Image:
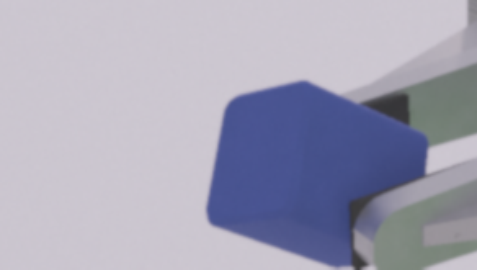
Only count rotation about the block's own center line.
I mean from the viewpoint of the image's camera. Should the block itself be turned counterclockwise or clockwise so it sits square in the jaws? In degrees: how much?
clockwise, 28°
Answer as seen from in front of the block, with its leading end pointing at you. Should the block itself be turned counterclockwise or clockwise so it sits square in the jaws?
clockwise
